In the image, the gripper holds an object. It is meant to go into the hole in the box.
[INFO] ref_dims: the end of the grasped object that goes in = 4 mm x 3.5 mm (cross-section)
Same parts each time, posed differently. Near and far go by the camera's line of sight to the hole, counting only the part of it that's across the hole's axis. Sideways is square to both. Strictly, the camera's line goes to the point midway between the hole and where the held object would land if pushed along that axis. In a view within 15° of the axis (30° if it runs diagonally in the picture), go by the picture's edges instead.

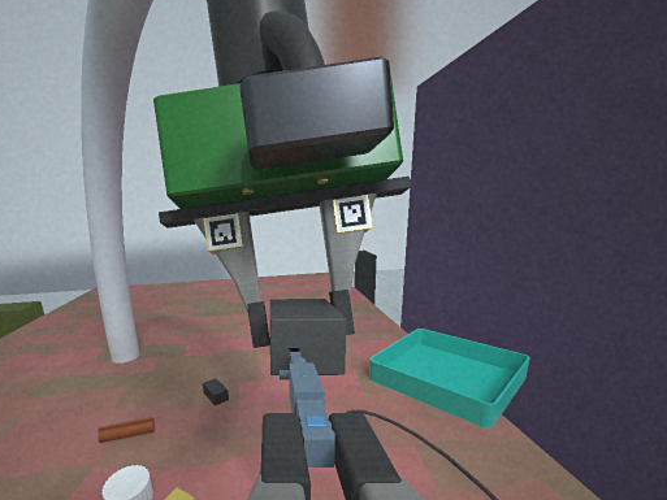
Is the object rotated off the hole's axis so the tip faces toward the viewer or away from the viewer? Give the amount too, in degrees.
0°

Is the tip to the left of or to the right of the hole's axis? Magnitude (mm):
0.0 mm

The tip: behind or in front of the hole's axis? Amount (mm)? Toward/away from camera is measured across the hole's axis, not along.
0.0 mm
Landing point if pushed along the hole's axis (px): [294, 351]

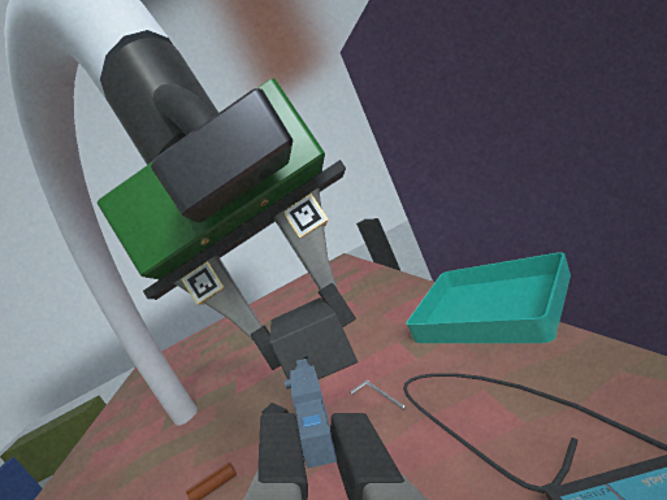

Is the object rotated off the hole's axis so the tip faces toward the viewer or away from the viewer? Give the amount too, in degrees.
2° away

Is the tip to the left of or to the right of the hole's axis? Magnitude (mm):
0.8 mm left

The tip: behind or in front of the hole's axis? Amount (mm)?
3.4 mm in front
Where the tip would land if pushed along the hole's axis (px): [300, 354]

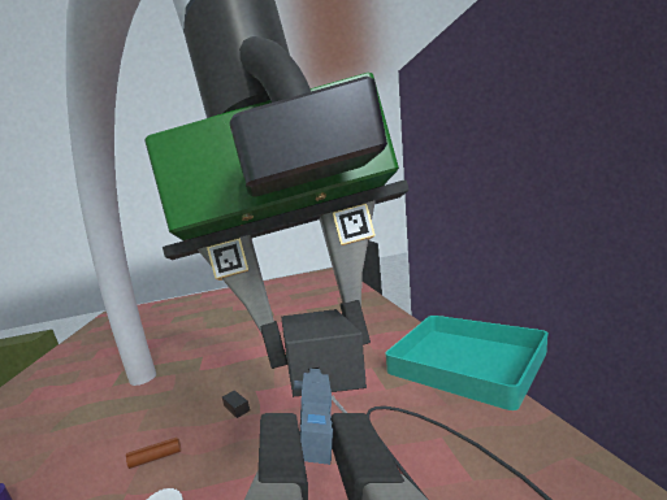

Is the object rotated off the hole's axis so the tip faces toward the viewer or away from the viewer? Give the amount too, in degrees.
10° away

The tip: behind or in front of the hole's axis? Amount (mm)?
1.4 mm in front
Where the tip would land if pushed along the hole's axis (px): [313, 368]

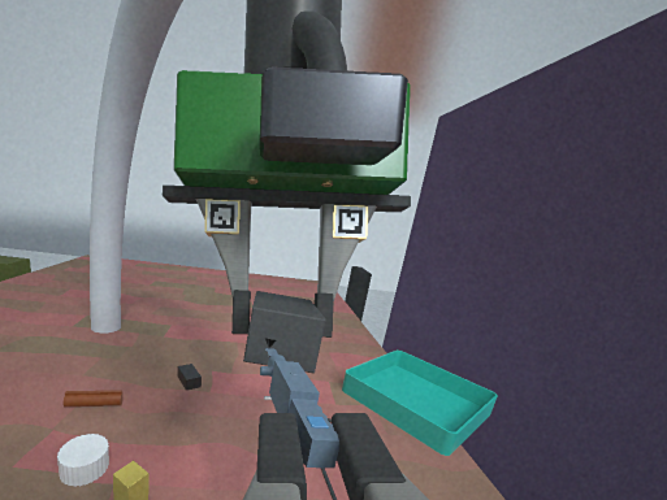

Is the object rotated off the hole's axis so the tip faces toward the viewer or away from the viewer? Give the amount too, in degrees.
2° toward

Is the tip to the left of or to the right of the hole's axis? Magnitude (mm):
0.2 mm left

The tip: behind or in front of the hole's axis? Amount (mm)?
1.1 mm behind
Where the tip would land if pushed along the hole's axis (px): [269, 345]

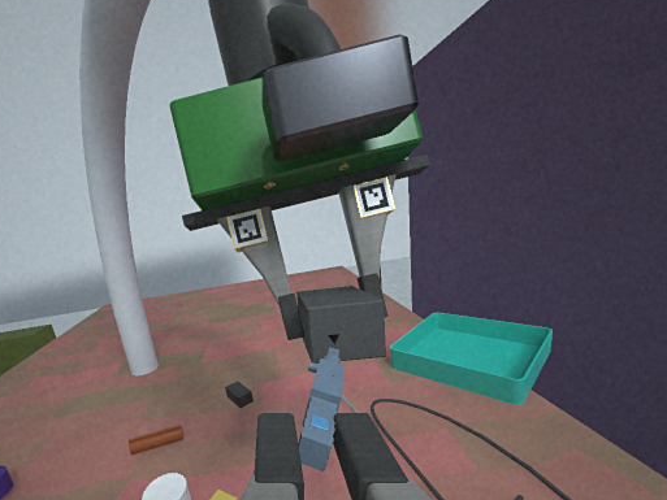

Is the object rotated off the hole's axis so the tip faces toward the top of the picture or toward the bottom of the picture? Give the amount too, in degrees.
3° up

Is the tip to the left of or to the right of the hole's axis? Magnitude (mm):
1.4 mm left

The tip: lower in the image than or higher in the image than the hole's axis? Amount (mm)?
3.3 mm lower
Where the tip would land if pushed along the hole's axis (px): [330, 345]

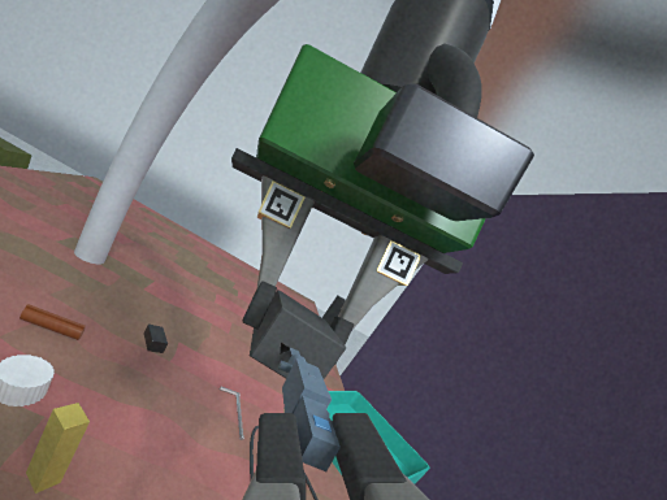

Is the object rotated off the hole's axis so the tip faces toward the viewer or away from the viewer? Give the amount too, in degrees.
1° toward

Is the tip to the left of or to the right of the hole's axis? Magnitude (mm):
3.4 mm right

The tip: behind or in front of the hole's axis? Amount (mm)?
2.0 mm behind
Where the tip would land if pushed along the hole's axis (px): [293, 351]

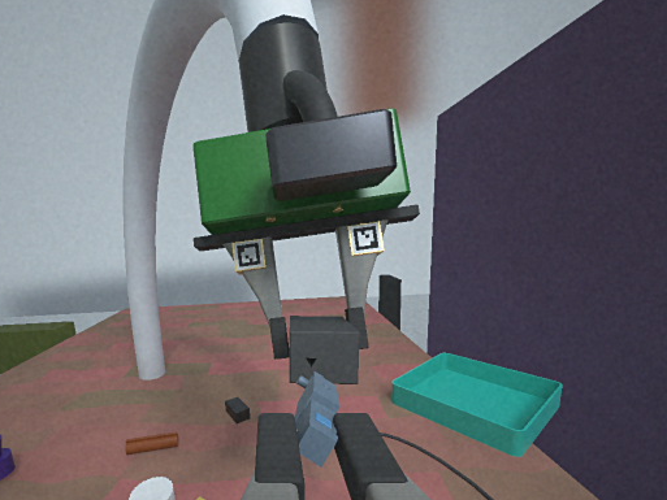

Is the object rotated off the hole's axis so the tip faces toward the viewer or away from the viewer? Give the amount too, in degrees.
6° away

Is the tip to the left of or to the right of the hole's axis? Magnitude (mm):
1.0 mm right

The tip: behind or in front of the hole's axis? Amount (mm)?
1.2 mm behind
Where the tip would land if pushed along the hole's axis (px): [314, 363]

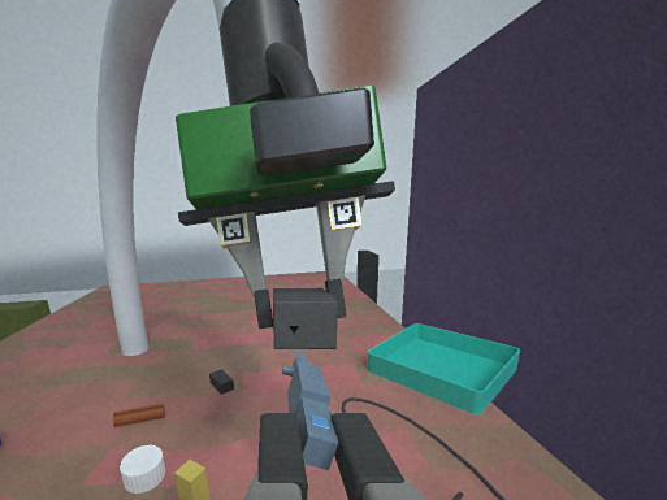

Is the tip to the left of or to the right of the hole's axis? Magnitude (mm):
0.8 mm left

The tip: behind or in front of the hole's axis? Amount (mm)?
2.5 mm behind
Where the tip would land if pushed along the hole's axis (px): [293, 334]
